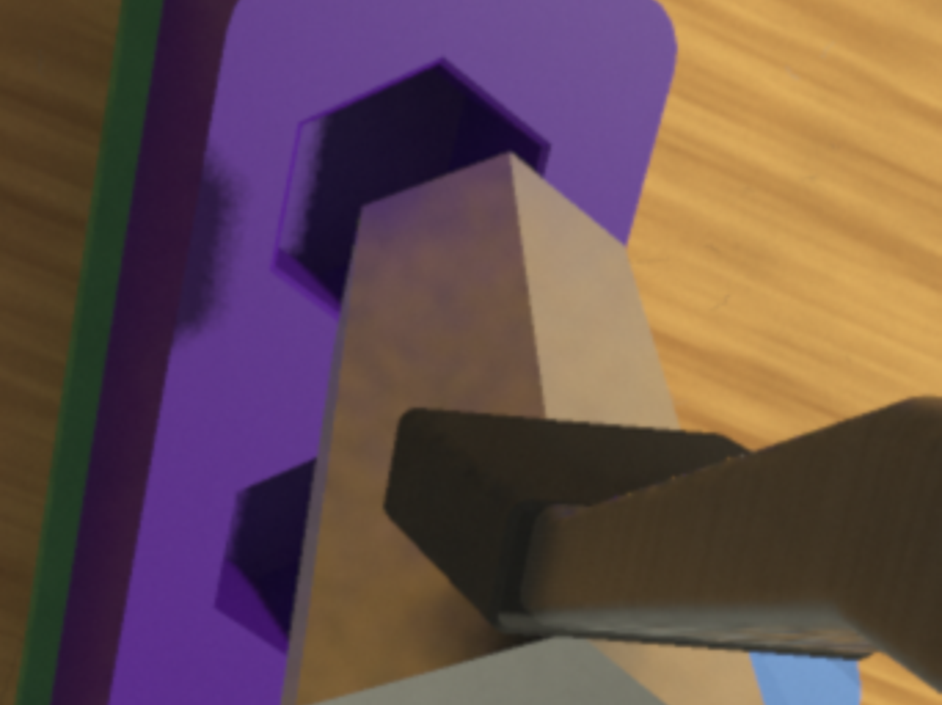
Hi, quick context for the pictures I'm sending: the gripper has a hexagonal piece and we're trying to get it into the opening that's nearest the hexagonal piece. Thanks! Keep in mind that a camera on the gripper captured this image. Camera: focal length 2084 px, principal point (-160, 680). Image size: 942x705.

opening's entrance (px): (409, 208)
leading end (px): (475, 297)
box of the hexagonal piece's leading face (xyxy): [336, 159, 619, 428]
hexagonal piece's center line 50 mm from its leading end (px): (482, 424)
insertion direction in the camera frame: [-0.06, -0.46, 0.88]
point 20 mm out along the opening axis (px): (451, 245)
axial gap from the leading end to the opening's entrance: 46 mm
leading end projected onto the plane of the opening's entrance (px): (373, 205)
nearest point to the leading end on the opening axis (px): (515, 301)
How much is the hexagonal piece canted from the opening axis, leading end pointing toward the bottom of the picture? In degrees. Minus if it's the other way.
1
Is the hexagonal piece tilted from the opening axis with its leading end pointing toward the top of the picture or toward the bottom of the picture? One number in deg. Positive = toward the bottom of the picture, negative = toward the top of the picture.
1
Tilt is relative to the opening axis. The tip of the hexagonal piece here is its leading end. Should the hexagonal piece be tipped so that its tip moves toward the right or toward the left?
Its tip should move toward the left.
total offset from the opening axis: 5 mm
